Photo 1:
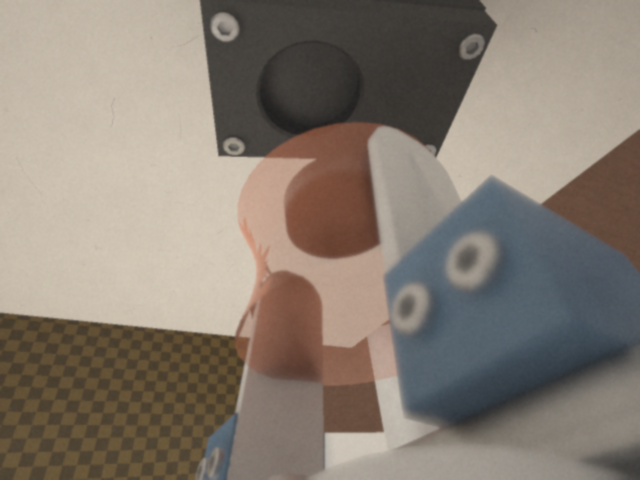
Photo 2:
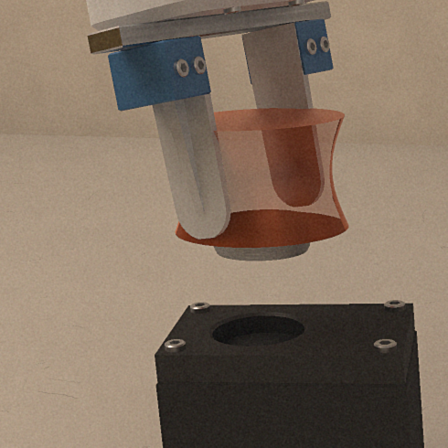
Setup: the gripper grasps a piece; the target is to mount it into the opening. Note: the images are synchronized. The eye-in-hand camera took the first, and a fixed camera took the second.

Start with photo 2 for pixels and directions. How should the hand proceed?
Tilt the piece's tail end 2 degrees left and 3 degrees closer to the camera, pivoting on its leading end. Shift the piece 3.5 mm left and 12.3 mm farther from the camera. Then push it straight in.
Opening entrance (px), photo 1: (310, 96)
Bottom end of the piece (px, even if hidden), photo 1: (337, 196)
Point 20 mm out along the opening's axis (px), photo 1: (317, 138)
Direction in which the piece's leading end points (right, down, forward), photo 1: [-0.13, -0.74, 0.66]
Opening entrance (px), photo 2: (257, 328)
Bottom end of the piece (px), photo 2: (262, 250)
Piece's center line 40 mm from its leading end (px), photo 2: (256, 122)
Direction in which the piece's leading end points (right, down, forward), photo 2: [0.07, 0.99, 0.16]
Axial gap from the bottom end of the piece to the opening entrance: 29.8 mm
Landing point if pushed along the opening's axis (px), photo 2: (270, 341)
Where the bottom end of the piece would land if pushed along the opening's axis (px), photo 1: (325, 129)

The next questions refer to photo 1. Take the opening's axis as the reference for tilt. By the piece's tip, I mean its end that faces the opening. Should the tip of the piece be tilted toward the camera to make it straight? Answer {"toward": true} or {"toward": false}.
{"toward": true}

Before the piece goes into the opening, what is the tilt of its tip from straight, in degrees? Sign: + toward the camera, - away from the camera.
-3°
